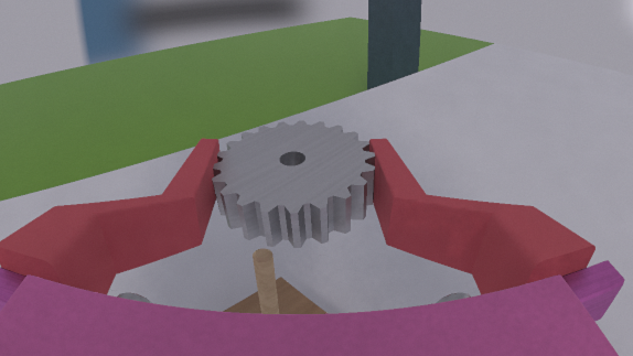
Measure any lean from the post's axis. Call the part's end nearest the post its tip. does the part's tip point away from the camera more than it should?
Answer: yes

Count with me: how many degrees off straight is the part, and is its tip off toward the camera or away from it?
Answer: 2 degrees, away from the camera.

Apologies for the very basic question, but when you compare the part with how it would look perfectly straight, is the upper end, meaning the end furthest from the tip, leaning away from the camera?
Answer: No

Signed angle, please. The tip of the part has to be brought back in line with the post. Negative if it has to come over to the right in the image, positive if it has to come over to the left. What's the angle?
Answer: 3°

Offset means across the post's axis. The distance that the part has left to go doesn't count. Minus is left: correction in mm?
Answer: -9.2 mm

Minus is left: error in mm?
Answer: 9.2 mm

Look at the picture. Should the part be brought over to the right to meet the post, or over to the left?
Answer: left
